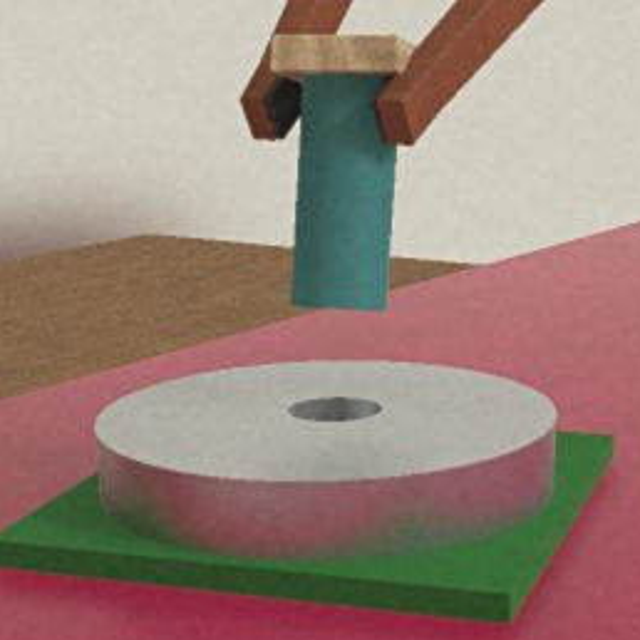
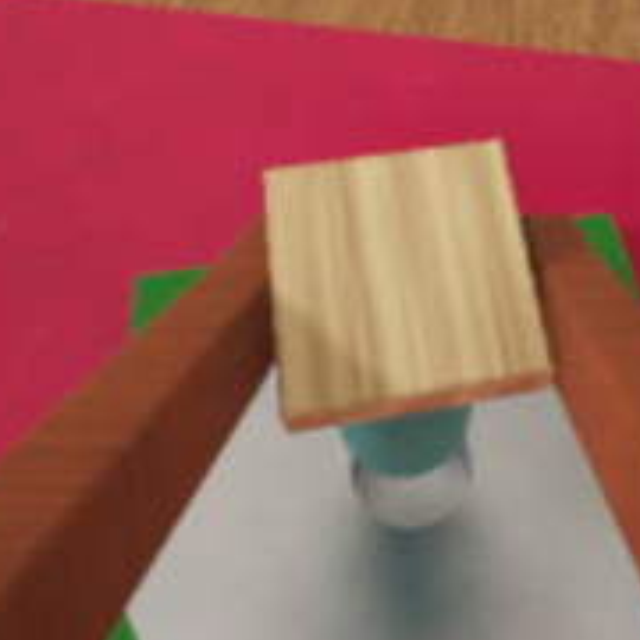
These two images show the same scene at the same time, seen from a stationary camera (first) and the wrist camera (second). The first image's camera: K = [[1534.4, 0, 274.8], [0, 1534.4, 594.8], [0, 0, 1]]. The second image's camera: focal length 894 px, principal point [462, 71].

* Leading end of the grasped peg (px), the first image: [337, 308]
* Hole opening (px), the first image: [334, 409]
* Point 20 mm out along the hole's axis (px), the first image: [333, 339]
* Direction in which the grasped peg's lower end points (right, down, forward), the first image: [-0.06, 0.98, 0.19]
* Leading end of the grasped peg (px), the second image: [404, 405]
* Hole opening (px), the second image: [411, 463]
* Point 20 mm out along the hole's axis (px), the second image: [411, 420]
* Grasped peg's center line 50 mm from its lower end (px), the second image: [402, 315]
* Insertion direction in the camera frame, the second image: [-0.03, 0.73, 0.68]
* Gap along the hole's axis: 28.4 mm
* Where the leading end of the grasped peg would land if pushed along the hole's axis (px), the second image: [405, 467]
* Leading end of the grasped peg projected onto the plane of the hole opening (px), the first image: [339, 408]

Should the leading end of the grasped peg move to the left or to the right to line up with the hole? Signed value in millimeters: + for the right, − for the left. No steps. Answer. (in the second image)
1.3

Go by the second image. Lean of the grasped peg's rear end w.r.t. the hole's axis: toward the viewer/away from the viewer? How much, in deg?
Toward, 12°

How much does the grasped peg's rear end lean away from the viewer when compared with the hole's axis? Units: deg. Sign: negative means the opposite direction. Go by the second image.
-12

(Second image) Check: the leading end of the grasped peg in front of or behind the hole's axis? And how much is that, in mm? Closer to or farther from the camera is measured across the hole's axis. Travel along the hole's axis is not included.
In front, 0.8 mm

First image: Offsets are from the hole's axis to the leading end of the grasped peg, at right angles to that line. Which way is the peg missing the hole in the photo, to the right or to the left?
It's missing it to the right.
